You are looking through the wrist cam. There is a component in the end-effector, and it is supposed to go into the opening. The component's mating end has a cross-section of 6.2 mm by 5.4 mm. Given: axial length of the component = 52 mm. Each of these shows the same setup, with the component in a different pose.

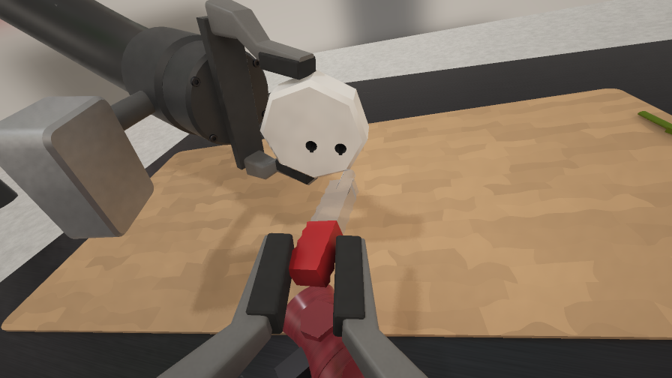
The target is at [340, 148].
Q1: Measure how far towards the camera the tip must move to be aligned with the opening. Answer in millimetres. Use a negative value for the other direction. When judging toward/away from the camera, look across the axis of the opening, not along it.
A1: -2.3

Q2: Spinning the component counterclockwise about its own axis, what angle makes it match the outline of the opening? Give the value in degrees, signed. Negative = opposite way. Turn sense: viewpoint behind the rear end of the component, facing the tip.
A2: -20

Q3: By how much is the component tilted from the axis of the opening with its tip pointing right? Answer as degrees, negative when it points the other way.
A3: 8

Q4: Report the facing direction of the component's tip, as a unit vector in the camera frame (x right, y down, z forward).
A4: [0.28, -0.62, 0.74]

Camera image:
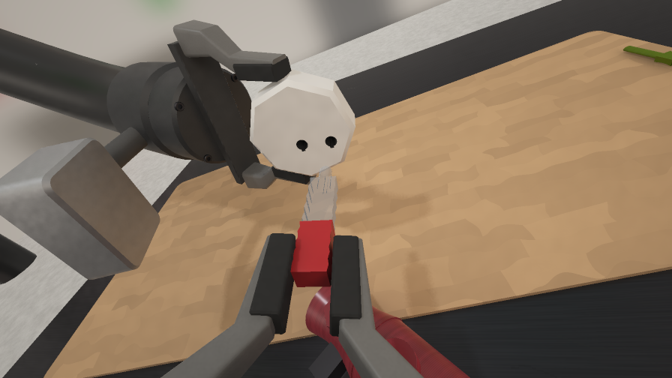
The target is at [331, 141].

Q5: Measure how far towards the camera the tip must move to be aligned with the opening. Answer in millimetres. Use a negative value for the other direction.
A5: 0.7

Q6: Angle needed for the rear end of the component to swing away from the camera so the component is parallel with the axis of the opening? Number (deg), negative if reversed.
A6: 0

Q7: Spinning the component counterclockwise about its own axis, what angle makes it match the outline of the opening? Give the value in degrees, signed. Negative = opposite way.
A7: 2

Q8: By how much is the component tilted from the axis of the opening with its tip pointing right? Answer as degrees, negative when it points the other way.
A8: 1

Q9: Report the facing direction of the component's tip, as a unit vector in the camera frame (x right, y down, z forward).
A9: [0.06, -0.65, 0.76]

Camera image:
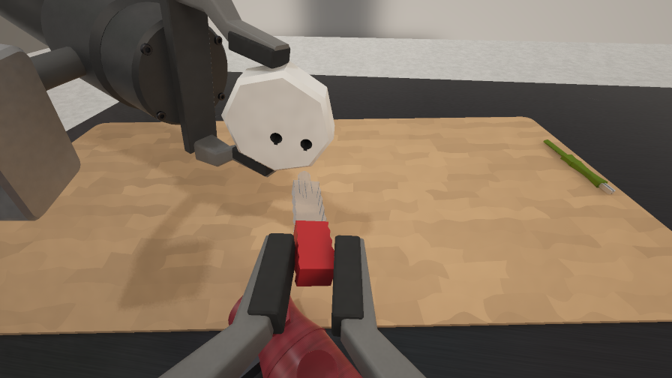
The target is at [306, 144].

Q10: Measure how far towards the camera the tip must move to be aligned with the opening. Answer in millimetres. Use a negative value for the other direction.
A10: 2.0

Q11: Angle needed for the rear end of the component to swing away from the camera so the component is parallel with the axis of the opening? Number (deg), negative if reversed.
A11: 6

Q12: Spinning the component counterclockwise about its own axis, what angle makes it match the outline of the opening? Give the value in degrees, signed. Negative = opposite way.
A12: 0

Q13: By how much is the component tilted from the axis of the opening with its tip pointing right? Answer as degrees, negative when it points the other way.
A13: -10

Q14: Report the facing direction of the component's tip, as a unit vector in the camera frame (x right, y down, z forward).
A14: [-0.16, -0.60, 0.79]

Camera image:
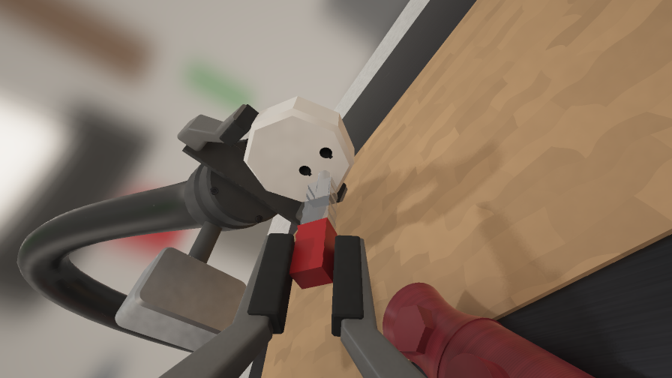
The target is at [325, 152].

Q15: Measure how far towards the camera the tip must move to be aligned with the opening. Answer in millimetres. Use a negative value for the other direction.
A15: 3.9

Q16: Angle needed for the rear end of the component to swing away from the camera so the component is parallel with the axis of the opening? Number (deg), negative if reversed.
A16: 2

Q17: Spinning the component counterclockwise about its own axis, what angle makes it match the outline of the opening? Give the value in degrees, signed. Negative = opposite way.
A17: 22

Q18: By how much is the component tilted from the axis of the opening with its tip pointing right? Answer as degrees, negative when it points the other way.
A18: 0

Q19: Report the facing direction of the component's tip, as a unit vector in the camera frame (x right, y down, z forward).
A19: [0.04, -0.61, 0.79]

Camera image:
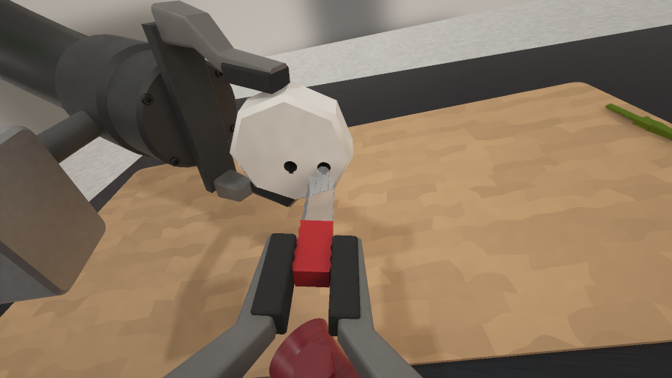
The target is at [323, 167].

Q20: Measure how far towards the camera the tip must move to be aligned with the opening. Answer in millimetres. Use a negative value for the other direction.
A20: 0.0

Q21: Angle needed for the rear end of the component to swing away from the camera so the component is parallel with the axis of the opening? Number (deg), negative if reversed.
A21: 0

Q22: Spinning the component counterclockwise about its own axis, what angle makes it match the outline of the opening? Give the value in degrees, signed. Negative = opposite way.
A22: 0

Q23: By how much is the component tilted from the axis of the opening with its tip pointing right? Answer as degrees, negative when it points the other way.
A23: 0

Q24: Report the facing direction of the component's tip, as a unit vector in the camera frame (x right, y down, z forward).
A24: [0.03, -0.65, 0.76]

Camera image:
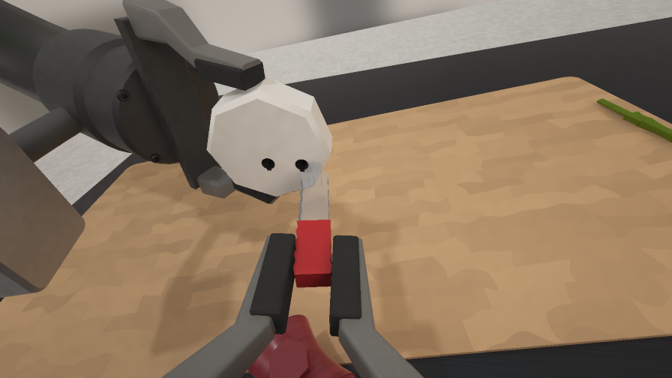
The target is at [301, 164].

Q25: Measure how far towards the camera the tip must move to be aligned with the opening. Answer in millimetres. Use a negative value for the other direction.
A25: -3.0

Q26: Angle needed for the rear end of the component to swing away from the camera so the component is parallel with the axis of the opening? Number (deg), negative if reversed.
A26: -2

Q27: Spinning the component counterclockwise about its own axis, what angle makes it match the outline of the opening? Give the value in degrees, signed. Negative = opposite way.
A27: 0

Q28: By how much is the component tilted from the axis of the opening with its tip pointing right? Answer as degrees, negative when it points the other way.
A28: -5

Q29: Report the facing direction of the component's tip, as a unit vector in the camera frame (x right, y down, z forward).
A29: [-0.04, -0.70, 0.71]

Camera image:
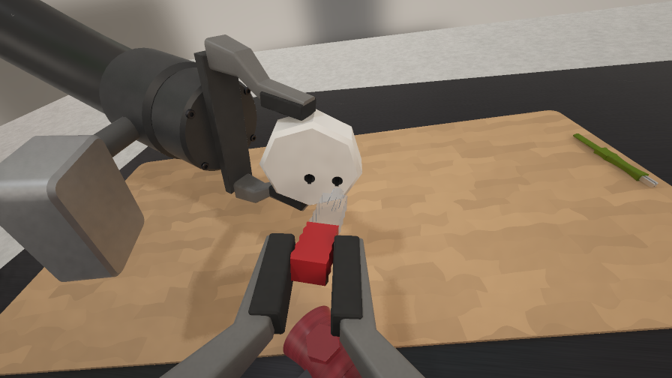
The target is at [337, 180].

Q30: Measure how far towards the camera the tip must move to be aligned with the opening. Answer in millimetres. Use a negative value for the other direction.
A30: -9.7

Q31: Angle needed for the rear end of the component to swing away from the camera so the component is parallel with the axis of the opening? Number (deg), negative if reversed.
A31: 15

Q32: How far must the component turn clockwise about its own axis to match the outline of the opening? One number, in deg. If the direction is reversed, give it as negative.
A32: 4

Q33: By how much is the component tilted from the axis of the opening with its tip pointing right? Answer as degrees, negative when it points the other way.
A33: 8

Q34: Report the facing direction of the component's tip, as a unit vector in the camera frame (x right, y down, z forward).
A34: [0.17, -0.42, 0.89]
